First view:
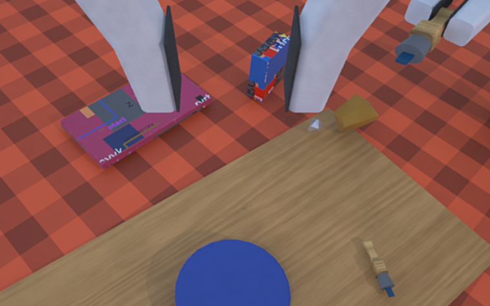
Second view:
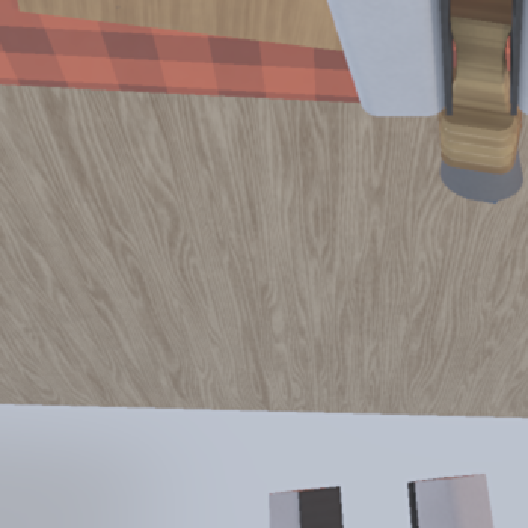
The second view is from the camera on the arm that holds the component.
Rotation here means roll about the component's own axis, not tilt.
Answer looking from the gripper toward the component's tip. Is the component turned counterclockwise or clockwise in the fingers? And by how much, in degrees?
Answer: 10° clockwise
